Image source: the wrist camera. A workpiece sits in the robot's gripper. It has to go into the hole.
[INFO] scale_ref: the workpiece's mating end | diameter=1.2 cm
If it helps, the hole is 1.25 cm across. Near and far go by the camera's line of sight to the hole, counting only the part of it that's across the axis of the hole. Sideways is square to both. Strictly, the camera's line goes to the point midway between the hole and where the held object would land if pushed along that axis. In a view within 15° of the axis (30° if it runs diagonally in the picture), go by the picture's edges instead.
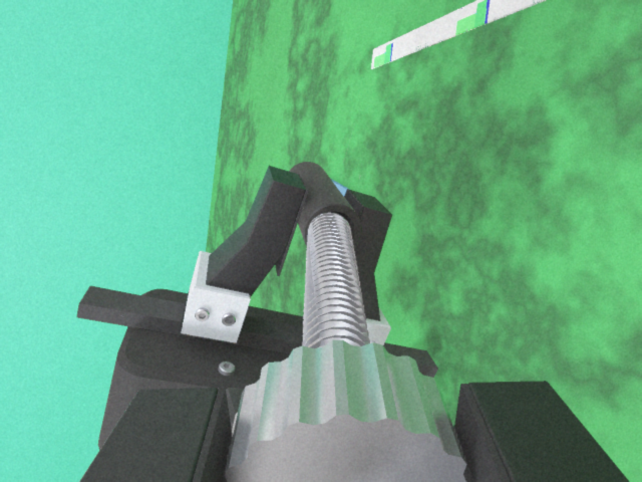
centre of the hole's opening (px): (333, 232)
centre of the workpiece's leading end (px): (329, 231)
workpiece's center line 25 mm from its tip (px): (331, 275)
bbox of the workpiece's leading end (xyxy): [308, 212, 349, 250]
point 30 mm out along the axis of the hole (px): (360, 284)
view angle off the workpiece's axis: 23°
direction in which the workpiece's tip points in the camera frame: [-0.01, -0.41, 0.91]
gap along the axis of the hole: 1.1 mm
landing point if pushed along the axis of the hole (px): (328, 230)
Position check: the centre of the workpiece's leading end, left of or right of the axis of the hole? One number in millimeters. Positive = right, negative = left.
-0.9
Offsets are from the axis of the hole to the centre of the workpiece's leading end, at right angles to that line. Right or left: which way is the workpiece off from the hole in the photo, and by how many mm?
Left, 0.9 mm
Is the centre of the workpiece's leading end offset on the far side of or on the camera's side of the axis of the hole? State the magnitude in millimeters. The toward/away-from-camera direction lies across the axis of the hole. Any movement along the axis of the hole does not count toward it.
1.4 mm to the camera's side
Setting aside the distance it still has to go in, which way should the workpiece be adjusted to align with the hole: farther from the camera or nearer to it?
Farther
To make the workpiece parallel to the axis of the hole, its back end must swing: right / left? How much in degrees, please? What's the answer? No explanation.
9° right
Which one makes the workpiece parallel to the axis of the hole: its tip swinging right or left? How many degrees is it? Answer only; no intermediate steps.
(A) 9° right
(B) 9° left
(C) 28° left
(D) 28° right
B
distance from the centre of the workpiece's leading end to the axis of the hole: 1.6 mm
